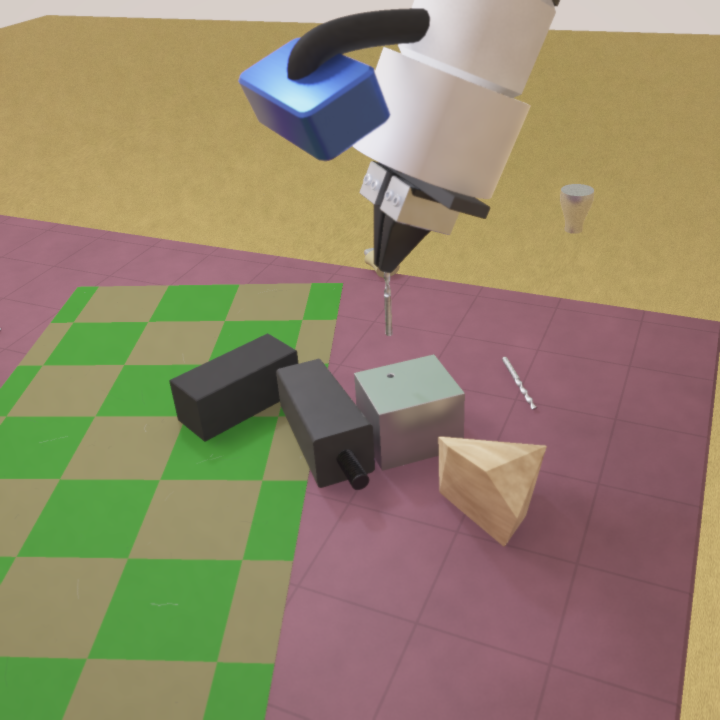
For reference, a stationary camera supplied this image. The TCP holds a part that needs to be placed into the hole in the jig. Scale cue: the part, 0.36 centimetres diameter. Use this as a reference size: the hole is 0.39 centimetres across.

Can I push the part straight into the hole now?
Yes. It's lined up and straight, so guide it straight in.
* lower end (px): (389, 334)
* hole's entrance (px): (390, 375)
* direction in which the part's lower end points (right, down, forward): [0.05, 0.83, 0.55]
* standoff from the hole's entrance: 26 mm
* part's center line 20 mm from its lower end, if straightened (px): (387, 301)
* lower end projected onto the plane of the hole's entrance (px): (390, 375)
